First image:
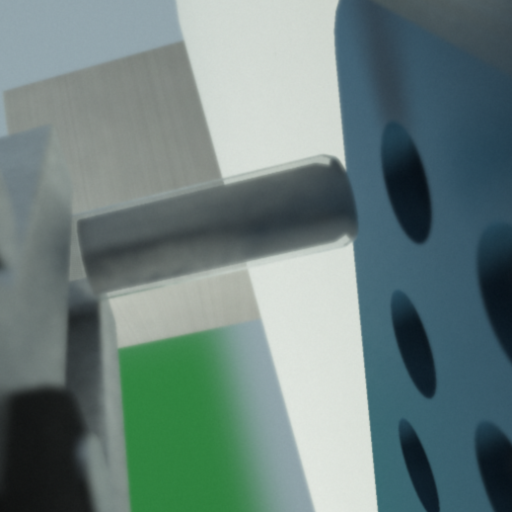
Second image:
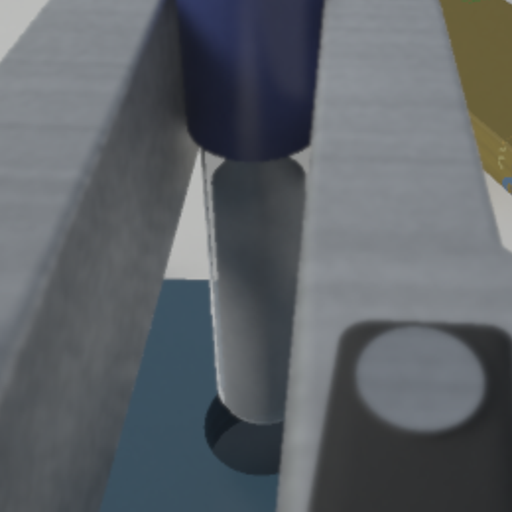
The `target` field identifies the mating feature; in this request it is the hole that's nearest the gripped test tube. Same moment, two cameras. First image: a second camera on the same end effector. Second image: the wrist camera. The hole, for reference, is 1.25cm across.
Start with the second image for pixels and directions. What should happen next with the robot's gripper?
It's lined up and straight, so slide it straight in.
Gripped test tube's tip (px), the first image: (342, 198)
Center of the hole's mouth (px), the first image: (404, 183)
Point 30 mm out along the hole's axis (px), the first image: (110, 251)
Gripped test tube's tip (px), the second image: (266, 387)
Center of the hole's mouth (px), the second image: (264, 420)
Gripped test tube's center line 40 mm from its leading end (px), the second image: (253, 39)
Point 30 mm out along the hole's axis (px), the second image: (255, 194)
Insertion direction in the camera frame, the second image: [-0.01, 0.87, 0.50]
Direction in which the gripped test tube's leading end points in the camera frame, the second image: [-0.01, 0.87, 0.50]
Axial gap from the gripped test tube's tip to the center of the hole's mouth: 6.2 mm
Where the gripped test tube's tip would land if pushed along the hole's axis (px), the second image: (267, 428)
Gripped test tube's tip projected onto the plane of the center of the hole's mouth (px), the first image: (407, 183)
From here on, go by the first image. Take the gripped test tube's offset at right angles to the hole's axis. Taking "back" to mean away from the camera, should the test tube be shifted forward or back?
back
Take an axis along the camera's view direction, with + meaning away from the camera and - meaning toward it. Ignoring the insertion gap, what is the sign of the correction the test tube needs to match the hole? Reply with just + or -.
+
